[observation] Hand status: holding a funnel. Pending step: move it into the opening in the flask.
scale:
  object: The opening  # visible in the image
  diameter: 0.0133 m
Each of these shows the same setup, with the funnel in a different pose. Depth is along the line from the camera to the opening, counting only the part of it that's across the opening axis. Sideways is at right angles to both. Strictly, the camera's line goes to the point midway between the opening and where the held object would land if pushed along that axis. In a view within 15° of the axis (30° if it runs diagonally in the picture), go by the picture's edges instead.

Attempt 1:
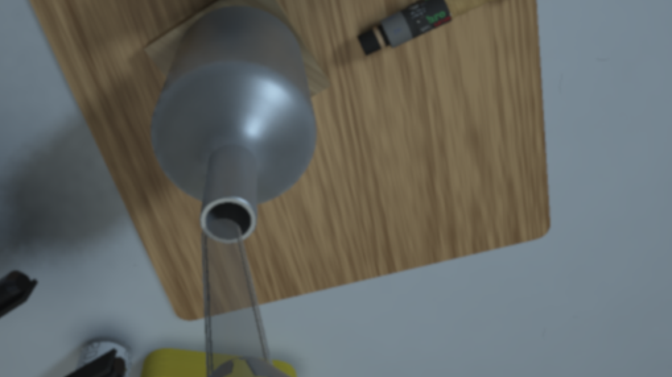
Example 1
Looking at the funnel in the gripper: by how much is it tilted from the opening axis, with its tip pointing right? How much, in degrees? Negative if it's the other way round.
-7.8
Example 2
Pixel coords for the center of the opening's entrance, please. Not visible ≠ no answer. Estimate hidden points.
(228, 221)
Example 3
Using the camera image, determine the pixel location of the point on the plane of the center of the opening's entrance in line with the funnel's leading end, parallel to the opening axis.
(225, 187)

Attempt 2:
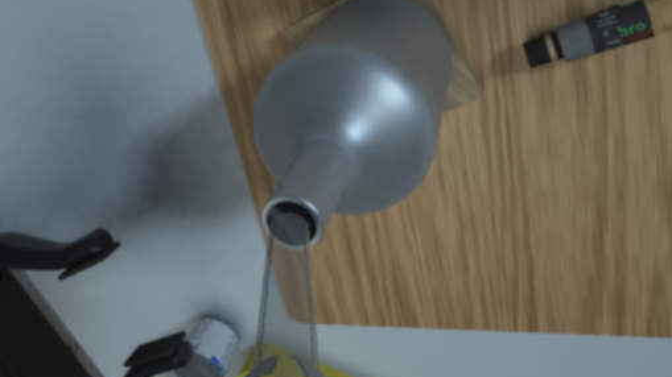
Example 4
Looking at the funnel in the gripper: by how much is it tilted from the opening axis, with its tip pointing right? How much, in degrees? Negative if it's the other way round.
-16.3
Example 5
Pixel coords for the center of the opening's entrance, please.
(291, 224)
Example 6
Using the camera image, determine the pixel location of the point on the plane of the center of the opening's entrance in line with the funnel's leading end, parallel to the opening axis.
(290, 225)

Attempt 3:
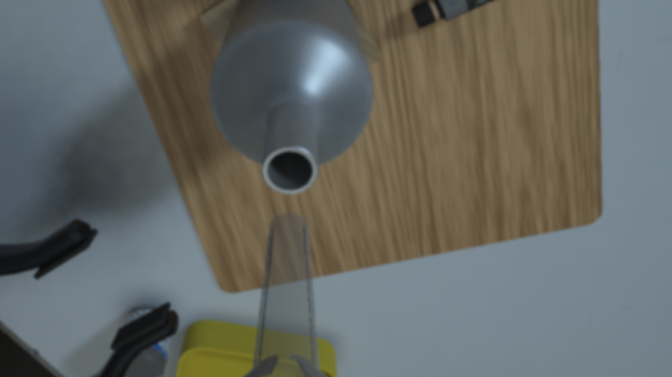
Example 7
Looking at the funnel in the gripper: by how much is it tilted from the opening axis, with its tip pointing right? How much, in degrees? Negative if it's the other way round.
0.0
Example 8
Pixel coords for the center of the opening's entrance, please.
(289, 171)
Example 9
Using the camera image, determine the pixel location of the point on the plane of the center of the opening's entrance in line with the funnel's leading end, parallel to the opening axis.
(289, 171)

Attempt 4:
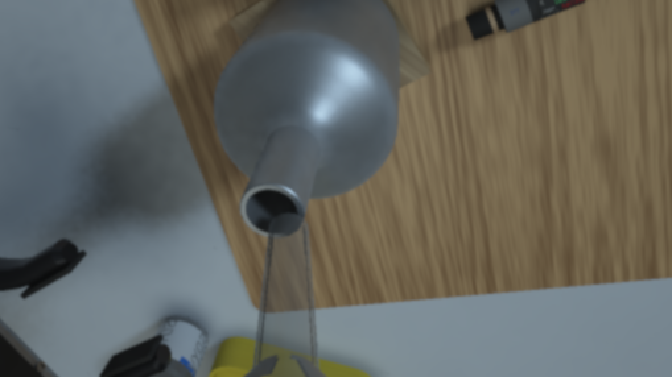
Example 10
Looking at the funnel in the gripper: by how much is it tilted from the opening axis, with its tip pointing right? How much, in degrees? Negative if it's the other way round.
-8.9
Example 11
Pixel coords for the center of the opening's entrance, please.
(271, 212)
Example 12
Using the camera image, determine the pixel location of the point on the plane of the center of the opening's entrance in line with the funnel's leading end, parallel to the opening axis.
(289, 226)
